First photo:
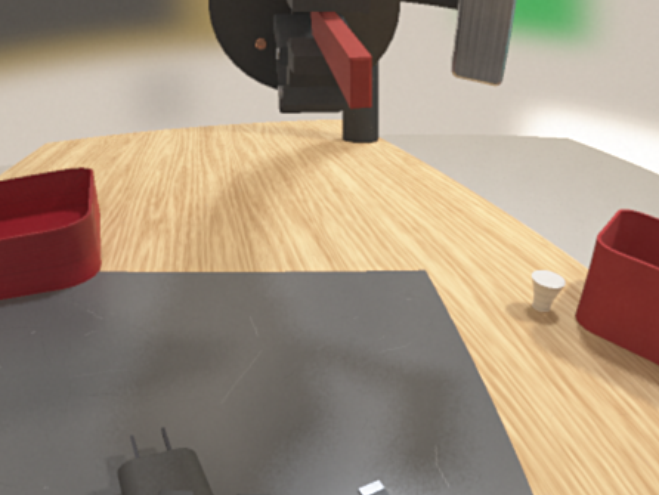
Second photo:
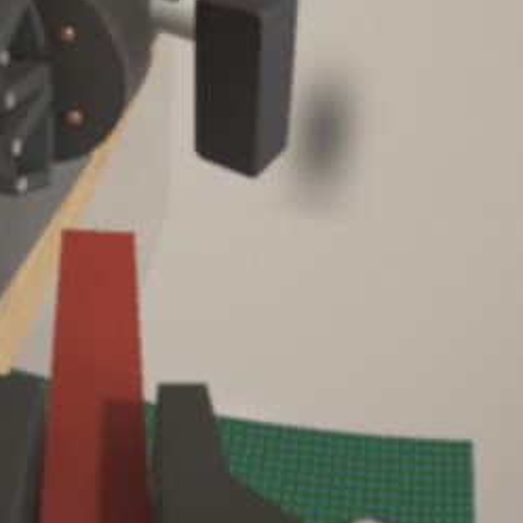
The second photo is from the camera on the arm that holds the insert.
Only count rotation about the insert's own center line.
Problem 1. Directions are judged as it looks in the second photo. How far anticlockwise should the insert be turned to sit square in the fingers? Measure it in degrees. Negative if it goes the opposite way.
+4
